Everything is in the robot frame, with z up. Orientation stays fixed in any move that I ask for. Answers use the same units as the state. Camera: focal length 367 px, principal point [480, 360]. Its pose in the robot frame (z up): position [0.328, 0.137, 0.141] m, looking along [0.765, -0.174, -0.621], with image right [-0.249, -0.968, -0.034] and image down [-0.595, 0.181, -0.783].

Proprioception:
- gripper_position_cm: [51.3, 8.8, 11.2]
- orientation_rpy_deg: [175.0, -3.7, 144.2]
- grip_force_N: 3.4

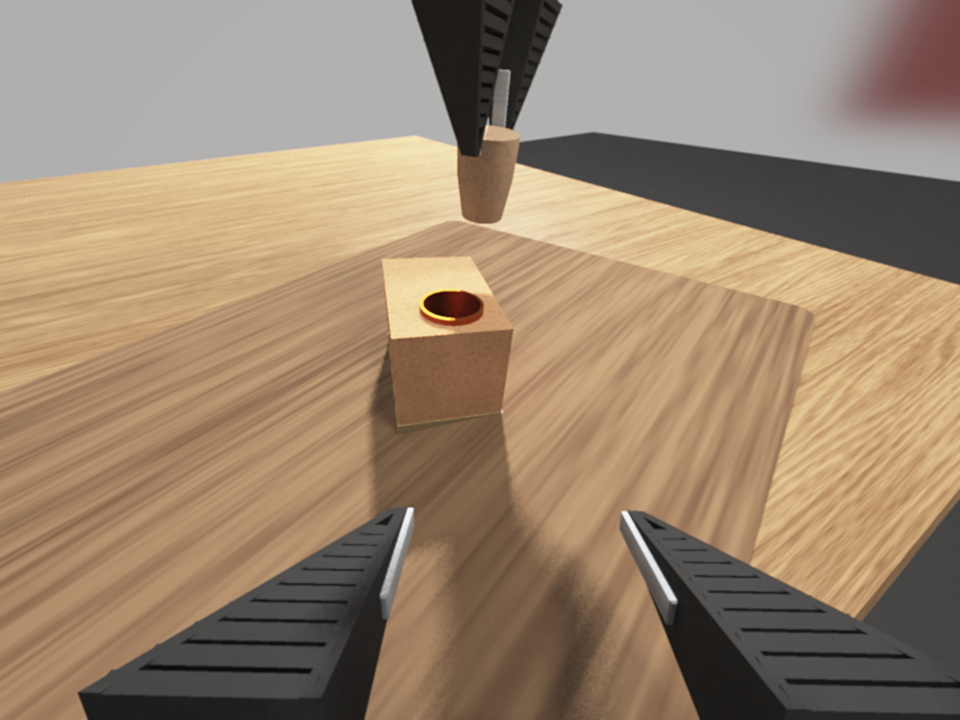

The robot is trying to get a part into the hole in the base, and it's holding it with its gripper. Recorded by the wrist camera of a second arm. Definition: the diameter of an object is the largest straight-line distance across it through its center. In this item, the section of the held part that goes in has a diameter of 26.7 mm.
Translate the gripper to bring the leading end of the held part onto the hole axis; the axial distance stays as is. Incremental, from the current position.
[-3.9, 2.2, 0.2]
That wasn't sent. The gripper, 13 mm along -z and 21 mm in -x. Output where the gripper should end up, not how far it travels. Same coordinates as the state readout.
[49.2, 8.8, 9.9]
